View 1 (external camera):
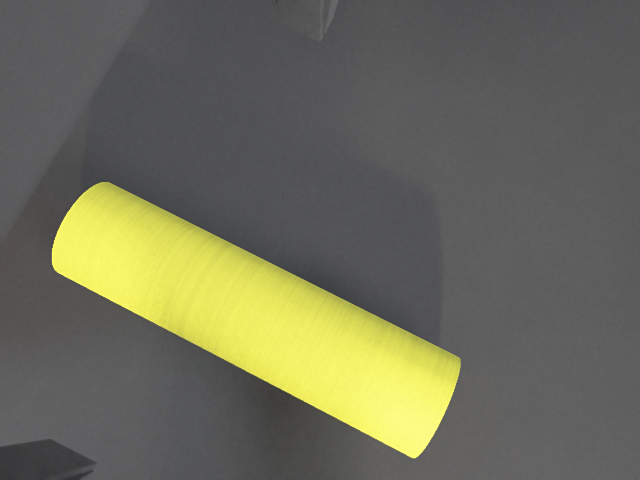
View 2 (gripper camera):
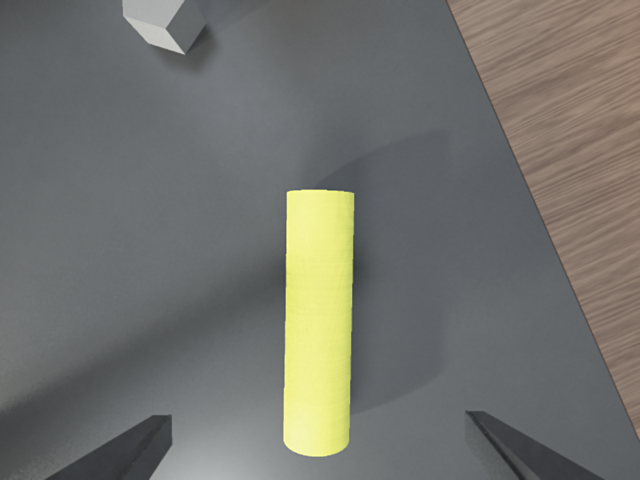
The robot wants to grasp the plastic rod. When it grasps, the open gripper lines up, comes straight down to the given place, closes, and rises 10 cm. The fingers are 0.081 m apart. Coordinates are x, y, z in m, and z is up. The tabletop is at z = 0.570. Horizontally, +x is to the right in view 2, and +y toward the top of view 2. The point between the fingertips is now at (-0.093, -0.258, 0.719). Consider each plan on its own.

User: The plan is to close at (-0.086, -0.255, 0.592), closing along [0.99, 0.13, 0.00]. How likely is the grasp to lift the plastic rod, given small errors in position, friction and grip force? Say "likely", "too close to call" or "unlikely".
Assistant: too close to call

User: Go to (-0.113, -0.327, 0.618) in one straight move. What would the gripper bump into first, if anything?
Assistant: Nothing

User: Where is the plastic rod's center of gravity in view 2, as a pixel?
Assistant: (318, 316)
